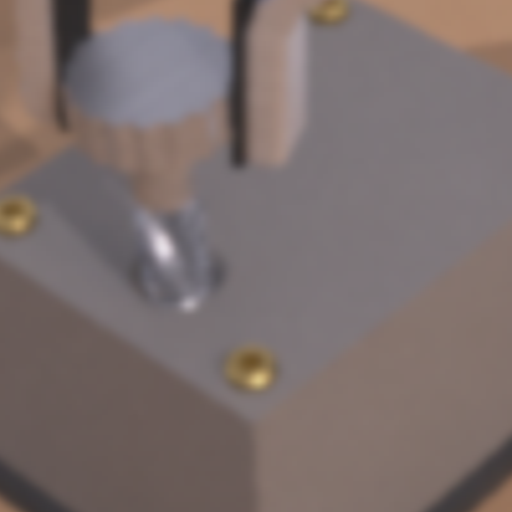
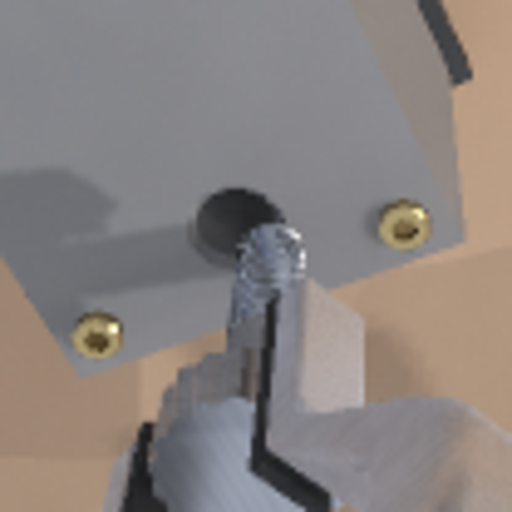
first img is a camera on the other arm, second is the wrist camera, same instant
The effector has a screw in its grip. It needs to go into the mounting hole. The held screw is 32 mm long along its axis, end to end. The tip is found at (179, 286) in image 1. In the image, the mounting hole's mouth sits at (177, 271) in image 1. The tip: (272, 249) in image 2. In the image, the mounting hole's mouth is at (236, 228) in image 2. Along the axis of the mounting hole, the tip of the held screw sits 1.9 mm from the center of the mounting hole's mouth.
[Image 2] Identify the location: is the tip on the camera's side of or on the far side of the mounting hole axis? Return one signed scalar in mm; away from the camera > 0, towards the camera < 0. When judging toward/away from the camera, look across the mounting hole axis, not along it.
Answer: 0.8
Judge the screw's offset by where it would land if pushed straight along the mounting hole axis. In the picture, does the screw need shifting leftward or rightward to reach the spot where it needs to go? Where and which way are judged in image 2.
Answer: It needs shifting leftward.
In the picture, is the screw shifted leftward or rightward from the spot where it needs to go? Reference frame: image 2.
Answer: It's shifted rightward.
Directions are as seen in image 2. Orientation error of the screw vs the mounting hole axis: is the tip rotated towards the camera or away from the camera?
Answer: towards
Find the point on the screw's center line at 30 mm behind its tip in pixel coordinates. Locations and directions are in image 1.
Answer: (151, 83)
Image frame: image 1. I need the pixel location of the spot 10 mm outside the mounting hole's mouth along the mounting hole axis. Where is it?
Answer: (173, 207)
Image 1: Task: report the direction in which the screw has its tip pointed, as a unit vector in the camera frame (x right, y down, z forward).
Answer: [0.02, 0.73, 0.68]
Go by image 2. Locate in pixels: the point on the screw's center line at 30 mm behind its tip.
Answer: (251, 458)
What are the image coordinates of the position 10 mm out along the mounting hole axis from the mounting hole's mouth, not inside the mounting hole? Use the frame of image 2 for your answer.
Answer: (227, 284)
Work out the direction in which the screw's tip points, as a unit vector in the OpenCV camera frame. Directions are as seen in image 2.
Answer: [0.01, -0.43, 0.90]
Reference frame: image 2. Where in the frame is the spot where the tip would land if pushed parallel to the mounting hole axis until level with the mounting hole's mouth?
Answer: (273, 239)
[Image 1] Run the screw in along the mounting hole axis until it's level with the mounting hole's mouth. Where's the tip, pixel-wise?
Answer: (179, 298)
